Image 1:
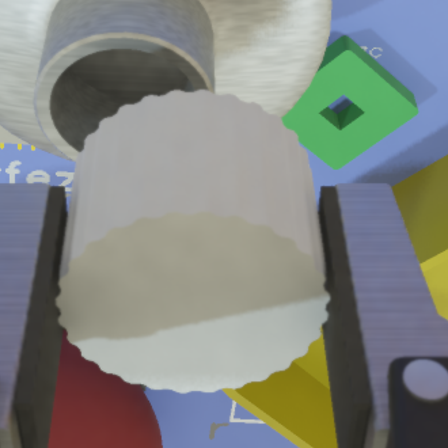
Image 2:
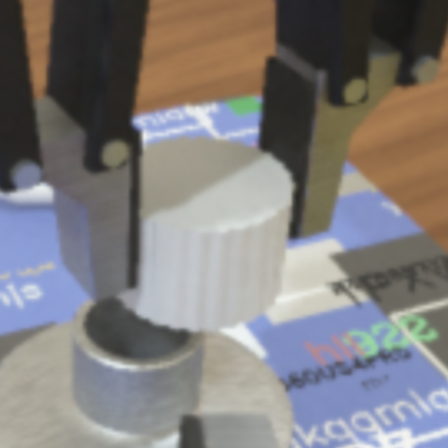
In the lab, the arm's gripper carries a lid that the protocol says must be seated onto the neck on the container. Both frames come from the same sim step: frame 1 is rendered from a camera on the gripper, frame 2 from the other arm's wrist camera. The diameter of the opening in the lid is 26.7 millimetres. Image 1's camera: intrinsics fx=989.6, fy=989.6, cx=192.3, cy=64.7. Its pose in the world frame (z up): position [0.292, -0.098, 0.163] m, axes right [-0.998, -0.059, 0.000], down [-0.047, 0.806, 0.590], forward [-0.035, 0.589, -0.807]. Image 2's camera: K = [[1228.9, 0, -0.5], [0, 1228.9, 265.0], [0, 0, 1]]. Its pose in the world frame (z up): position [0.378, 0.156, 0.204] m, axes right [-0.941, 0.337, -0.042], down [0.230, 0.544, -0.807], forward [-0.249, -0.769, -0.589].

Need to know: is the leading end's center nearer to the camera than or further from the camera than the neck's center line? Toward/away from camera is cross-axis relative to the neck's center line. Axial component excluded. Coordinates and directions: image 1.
further

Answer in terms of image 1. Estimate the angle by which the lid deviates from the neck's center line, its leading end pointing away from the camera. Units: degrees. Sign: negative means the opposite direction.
0
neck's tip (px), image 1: [124, 109]
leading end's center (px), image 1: [192, 183]
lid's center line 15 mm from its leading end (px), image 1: [192, 268]
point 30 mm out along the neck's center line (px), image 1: [110, 272]
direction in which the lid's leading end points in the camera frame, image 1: [0.00, -0.59, 0.81]
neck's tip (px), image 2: [138, 324]
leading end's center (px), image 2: [195, 277]
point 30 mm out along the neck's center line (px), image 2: [142, 192]
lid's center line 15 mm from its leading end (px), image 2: [199, 211]
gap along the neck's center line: 10.7 mm
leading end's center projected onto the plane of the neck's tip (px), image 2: [192, 322]
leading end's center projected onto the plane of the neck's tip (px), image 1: [192, 132]
